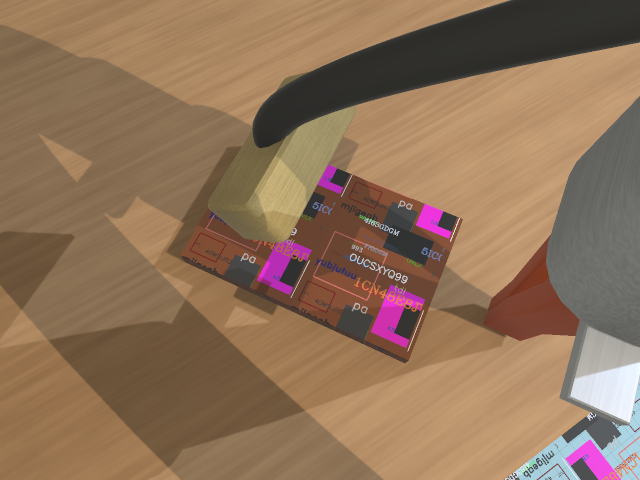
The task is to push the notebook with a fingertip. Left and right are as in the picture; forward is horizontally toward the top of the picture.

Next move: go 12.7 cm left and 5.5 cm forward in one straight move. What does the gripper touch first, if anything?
The notebook
